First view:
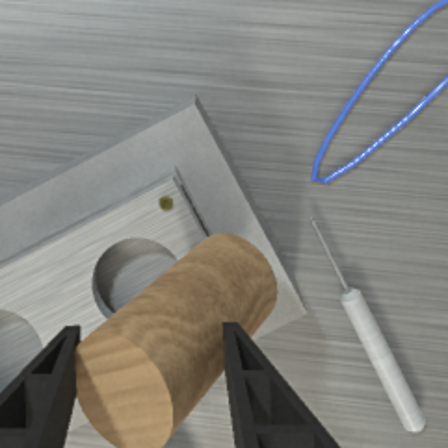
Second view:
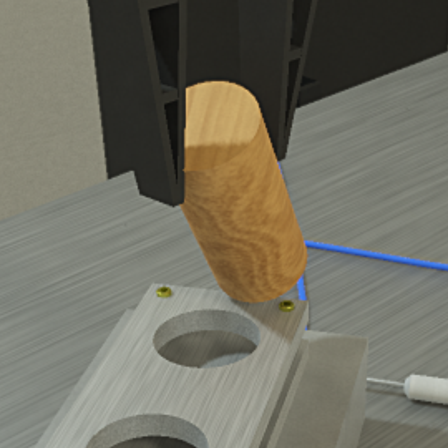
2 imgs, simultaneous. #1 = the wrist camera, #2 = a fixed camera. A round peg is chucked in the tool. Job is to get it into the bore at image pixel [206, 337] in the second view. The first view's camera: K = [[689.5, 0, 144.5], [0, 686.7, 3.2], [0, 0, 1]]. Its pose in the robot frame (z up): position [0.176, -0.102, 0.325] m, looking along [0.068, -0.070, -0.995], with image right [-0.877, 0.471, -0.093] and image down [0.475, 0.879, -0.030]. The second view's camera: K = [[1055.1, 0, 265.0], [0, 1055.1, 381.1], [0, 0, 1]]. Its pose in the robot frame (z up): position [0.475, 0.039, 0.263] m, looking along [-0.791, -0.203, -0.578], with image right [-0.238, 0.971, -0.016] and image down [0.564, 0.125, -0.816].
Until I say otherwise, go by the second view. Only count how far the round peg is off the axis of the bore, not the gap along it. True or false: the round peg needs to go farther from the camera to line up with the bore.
False

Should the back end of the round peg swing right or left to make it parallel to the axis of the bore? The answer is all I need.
right

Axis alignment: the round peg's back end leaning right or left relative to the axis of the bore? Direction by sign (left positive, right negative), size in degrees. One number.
+13.4

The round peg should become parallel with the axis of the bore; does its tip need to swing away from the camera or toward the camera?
toward
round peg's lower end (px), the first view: x=233, y=279
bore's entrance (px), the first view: x=138, y=285
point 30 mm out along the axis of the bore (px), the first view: x=127, y=325
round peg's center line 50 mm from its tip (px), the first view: x=144, y=368
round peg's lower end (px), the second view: x=260, y=261
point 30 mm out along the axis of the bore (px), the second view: x=201, y=242
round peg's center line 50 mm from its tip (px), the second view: x=215, y=152
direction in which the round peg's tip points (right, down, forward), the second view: [0.23, 0.47, 0.86]
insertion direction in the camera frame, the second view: [0.02, 0.82, 0.58]
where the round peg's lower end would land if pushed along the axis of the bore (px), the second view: x=260, y=289
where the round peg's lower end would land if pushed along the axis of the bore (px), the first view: x=232, y=268

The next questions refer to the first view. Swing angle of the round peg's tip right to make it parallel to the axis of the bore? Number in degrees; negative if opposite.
-26.5

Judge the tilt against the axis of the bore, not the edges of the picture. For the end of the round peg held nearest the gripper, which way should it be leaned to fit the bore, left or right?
right
